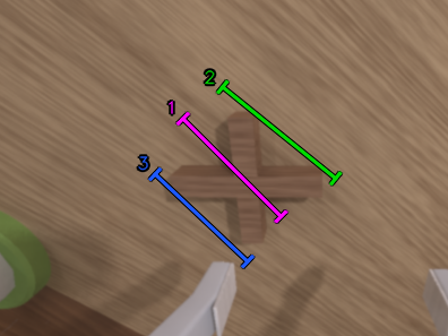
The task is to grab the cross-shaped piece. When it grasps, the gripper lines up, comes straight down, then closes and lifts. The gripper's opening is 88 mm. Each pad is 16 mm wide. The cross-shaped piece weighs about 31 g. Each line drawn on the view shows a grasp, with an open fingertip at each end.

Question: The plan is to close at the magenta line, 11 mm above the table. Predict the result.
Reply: It's held firmly, and lifts cleanly.
